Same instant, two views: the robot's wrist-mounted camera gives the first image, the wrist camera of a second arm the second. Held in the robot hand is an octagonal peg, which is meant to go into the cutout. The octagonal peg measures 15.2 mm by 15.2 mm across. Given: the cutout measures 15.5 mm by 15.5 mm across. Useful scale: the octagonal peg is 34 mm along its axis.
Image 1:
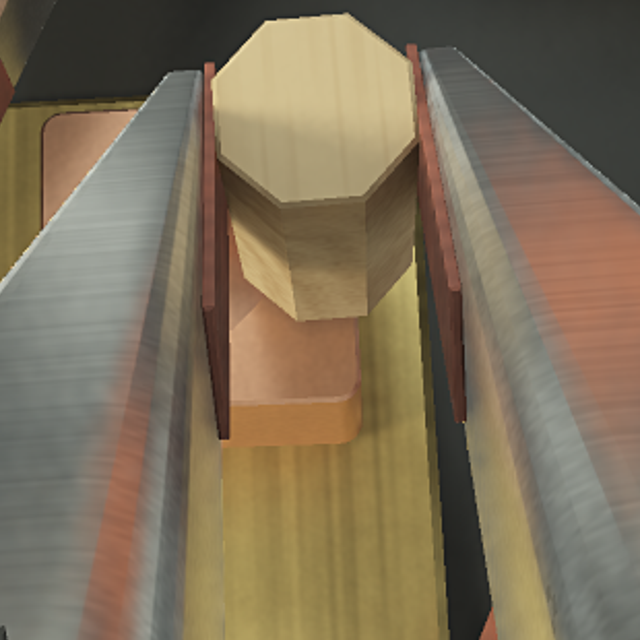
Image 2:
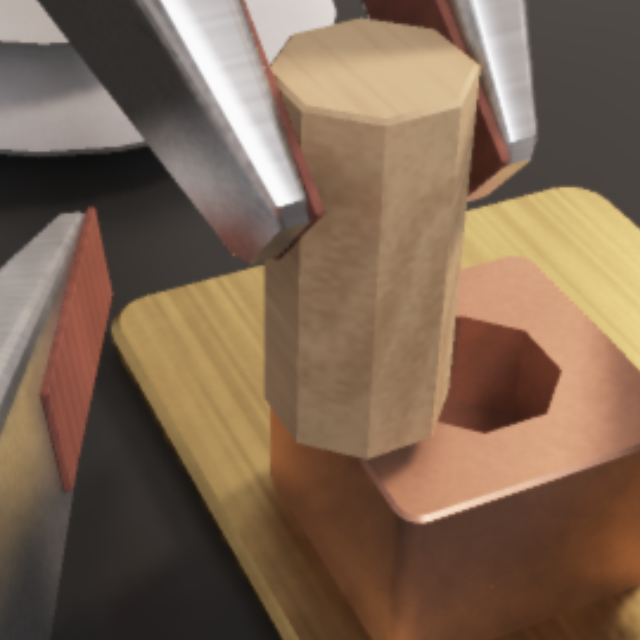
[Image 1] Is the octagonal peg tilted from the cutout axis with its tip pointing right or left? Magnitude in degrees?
0°
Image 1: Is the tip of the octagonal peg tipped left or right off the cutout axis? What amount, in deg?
0°
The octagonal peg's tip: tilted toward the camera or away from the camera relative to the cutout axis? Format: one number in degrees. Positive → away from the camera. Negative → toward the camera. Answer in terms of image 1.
0
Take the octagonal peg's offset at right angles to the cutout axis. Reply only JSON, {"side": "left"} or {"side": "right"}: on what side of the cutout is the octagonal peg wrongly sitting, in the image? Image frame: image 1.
{"side": "right"}
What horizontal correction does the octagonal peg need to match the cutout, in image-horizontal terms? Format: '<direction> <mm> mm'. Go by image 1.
left 12.0 mm
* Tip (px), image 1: (325, 239)
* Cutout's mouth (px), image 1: (195, 251)
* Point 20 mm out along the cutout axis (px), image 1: (174, 181)
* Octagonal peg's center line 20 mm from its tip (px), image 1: (319, 167)
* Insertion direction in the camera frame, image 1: [0.11, 0.32, 0.94]
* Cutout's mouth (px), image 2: (471, 371)
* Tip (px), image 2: (356, 398)
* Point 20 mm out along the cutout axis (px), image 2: (491, 192)
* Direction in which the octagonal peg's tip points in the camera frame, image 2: [0.01, 0.80, 0.60]
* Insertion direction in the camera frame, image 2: [0.01, 0.80, 0.60]
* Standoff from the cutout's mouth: 1.2 mm
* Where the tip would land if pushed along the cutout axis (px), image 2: (356, 408)
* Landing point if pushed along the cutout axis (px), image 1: (325, 243)
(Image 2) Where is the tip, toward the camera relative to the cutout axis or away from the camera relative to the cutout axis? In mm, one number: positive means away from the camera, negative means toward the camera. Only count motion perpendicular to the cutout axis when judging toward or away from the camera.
-6.5
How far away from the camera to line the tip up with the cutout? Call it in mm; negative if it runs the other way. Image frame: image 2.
6.5
